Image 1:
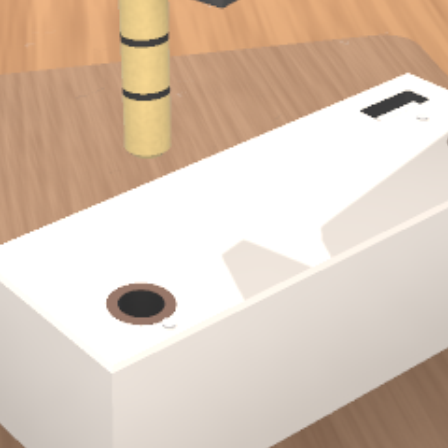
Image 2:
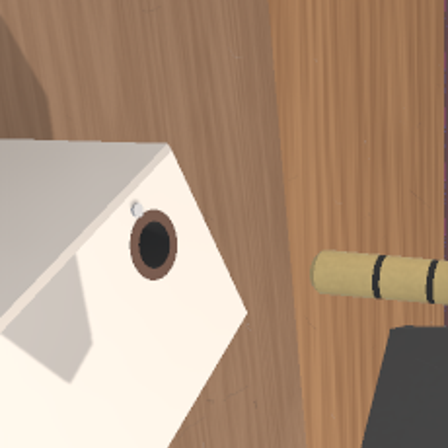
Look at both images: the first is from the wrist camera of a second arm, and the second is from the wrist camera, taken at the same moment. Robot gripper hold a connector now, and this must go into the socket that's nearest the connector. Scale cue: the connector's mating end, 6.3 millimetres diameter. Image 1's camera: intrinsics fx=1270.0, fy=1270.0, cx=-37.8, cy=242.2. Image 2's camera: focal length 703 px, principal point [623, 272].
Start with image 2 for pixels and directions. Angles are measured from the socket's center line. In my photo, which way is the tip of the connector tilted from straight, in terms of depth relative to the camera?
Toward the camera
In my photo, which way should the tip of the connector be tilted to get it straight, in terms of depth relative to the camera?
Away from the camera
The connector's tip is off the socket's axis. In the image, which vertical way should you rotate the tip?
Down
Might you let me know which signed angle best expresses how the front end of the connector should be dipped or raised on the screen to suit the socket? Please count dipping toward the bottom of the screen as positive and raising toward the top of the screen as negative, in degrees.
+3°
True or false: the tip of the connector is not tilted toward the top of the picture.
False
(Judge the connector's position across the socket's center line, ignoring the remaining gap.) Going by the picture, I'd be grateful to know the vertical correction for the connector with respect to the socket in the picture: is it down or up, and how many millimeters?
Up, 3.1 mm
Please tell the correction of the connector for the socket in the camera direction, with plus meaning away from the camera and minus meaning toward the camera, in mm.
+0.7 mm
